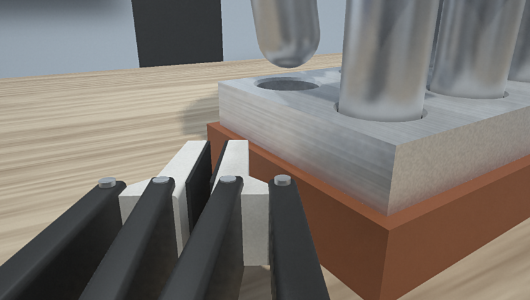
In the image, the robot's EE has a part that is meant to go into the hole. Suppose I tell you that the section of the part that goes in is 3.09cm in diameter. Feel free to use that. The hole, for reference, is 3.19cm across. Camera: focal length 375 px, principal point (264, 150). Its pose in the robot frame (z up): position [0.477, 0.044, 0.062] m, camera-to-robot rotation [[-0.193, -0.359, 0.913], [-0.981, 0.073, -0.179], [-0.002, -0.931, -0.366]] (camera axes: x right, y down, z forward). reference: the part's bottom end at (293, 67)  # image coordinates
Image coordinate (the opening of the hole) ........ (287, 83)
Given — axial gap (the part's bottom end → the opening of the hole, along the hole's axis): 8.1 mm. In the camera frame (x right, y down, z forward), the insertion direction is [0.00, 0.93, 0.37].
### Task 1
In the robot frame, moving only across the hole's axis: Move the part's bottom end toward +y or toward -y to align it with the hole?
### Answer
+y
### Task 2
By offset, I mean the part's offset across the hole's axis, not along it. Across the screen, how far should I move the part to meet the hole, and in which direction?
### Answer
3 mm to the left
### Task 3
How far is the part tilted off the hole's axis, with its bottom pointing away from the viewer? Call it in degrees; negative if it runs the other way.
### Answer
-1
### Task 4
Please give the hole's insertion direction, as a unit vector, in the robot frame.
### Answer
[0.00, 0.00, -1.00]
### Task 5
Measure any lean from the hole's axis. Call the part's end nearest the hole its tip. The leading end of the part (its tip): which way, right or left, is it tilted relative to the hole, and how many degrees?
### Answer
Right, 10°
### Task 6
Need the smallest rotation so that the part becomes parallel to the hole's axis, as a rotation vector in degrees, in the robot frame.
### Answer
[9, -4, 0]
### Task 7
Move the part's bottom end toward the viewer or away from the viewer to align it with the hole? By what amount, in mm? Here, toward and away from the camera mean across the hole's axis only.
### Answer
Hard to tell from this view: somewhere between 2 mm toward and 9 mm away. I'd look again from closer, or from another side.
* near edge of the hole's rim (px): (287, 90)
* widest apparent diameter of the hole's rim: 62 px
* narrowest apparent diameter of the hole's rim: 13 px
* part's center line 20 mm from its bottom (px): (287, 25)
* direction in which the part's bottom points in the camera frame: [0.17, 0.93, 0.33]
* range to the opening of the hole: 19.4 cm
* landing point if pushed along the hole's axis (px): (292, 83)
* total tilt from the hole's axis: 10°
